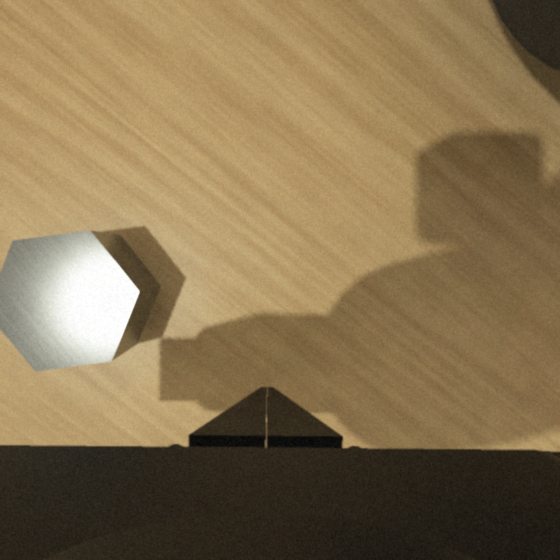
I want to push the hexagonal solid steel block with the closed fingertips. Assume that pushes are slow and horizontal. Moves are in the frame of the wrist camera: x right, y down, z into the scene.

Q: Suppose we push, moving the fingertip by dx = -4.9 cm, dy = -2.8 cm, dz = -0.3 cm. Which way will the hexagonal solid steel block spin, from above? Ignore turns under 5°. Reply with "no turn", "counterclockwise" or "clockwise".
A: no turn

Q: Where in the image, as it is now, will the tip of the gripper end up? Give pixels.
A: (126, 317)

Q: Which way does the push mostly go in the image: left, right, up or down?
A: left

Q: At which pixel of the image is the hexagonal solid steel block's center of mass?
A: (81, 297)
